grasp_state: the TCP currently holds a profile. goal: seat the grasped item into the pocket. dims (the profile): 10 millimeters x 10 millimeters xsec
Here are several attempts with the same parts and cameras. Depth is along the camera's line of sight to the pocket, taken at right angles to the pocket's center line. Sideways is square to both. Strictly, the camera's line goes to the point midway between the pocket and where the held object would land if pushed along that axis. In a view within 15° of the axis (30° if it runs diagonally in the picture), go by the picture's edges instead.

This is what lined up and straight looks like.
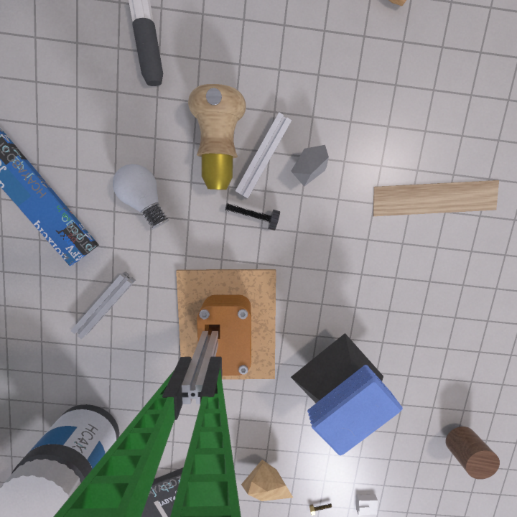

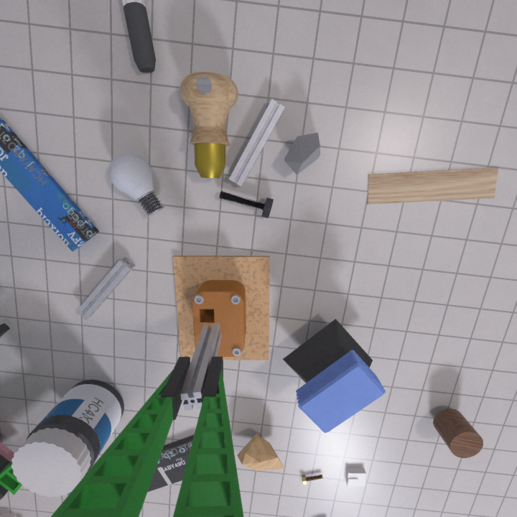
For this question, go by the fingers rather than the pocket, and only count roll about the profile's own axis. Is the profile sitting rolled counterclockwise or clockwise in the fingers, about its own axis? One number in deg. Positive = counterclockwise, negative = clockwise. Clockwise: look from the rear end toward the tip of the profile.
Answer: +9.5

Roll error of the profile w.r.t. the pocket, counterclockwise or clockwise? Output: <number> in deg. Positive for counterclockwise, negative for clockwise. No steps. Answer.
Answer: +9.2

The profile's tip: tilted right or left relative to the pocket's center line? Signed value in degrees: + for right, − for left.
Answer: -1.8
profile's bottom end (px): (212, 330)
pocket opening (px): (207, 315)

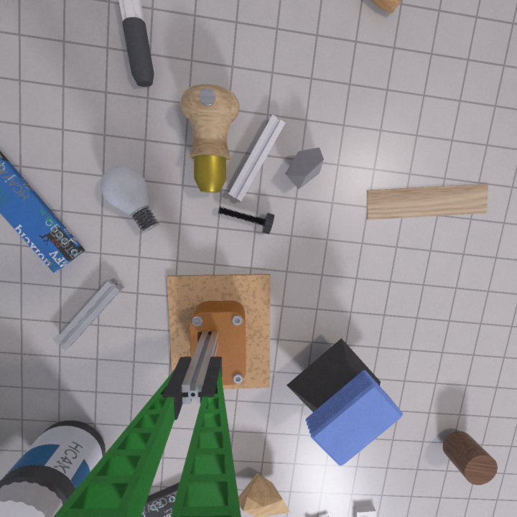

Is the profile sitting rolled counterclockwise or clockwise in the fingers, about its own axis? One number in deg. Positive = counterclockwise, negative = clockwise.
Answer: -0.4

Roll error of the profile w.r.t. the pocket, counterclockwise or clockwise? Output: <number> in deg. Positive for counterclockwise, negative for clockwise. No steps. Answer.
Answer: -0.4

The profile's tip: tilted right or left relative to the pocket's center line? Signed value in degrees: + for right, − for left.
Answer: +2.0
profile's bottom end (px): (210, 338)
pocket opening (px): (205, 339)
